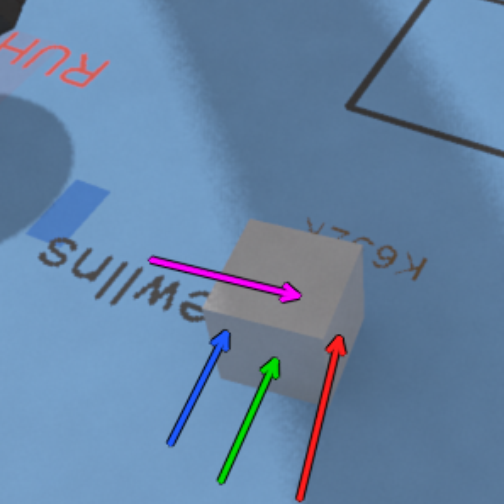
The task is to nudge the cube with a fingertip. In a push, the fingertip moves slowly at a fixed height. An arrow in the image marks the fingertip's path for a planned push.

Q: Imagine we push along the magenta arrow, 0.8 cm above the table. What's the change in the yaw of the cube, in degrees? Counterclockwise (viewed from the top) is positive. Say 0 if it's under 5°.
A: -35
